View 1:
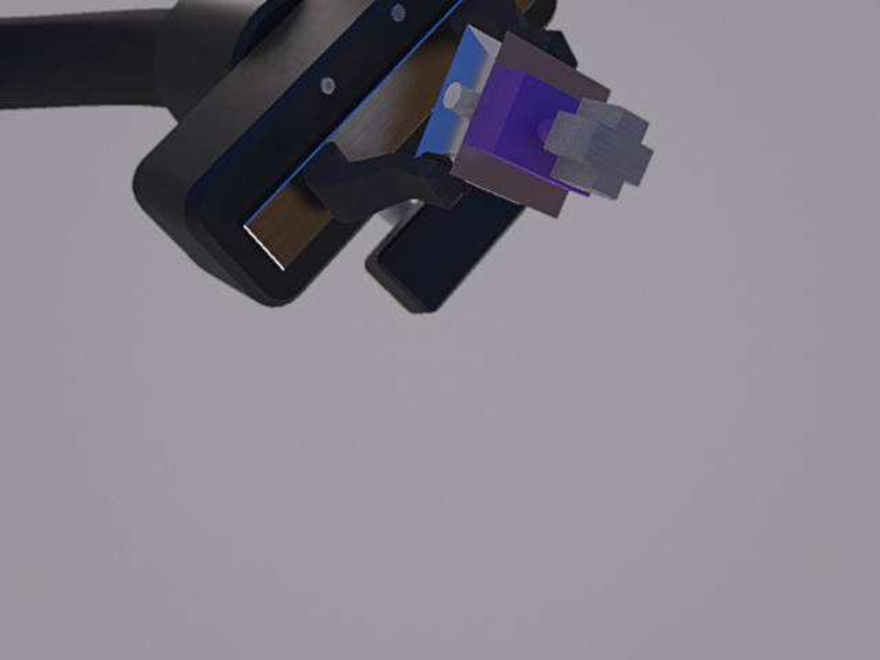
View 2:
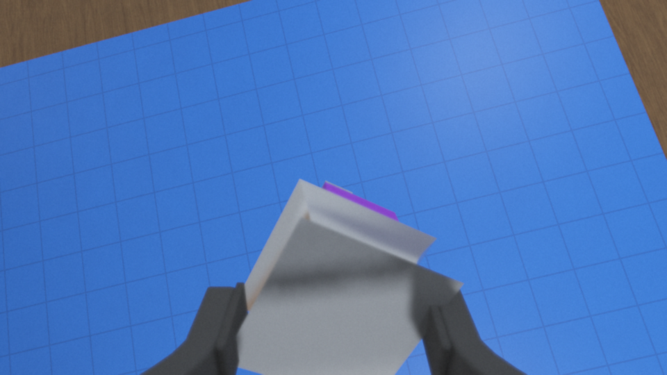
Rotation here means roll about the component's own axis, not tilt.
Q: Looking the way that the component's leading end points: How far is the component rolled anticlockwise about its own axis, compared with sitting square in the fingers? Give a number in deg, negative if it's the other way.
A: -27

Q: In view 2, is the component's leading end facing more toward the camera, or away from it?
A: away

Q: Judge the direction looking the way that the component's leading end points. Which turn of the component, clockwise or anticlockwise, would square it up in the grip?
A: anticlockwise

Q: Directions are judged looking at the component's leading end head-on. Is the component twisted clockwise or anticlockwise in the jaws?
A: anticlockwise
